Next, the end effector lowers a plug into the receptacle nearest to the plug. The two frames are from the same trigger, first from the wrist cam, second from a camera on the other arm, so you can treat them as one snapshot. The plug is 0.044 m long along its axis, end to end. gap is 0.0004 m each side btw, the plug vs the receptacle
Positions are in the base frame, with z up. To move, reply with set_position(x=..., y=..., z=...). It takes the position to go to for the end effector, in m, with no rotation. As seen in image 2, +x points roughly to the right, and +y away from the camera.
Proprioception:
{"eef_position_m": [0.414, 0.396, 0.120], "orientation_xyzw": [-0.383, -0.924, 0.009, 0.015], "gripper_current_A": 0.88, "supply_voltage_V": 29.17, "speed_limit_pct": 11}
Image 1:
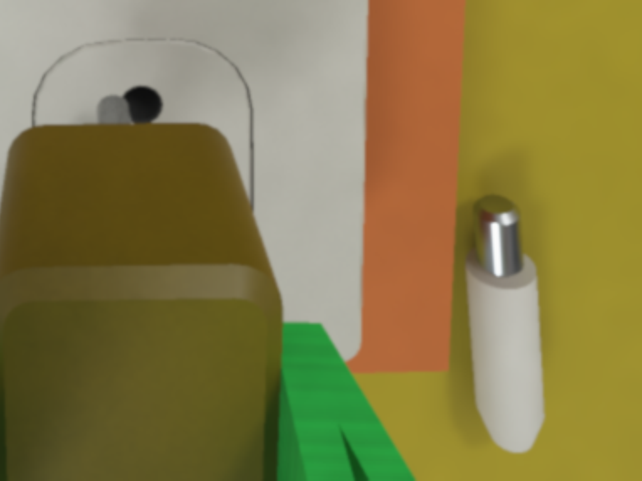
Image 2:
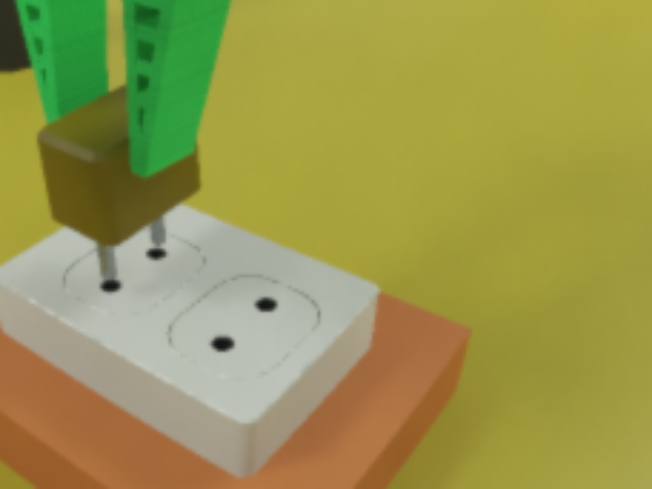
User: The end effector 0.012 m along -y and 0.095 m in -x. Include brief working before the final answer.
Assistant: Now at [0.414, 0.396, 0.120]
Move by [-0.095, -0.012, 0.000]
x: 0.414 - 0.095 = 0.319
y: 0.396 - 0.012 = 0.384
z: 0.120 + 0.000 = 0.120
Answer: set_position(x=0.319, y=0.384, z=0.120)
